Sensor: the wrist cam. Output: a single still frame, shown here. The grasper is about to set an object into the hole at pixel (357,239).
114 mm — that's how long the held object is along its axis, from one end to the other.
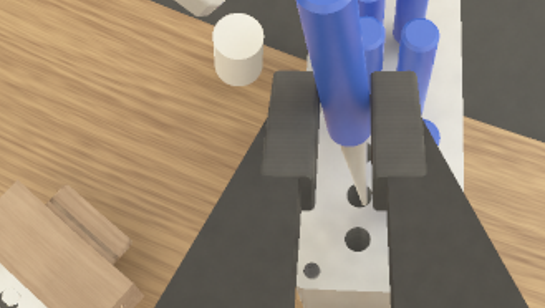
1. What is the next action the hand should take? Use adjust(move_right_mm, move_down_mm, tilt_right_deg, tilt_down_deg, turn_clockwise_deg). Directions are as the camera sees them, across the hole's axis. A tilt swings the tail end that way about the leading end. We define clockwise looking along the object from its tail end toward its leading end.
adjust(-1.6, 4.7, 4, 3, 0)
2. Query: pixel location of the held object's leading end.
[364, 202]
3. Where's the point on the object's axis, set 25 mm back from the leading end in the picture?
[358, 172]
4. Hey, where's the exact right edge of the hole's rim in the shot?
[370, 239]
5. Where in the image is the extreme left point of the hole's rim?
[344, 239]
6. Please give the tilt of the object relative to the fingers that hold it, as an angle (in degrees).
60
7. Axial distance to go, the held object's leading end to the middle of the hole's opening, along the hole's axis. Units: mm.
Hard to tell from nearly end-on: roughly 3 to 30 mm. A look from the side would help.
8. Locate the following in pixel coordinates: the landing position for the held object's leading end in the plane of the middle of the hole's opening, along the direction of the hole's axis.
[362, 224]
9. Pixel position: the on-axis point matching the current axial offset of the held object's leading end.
[358, 219]
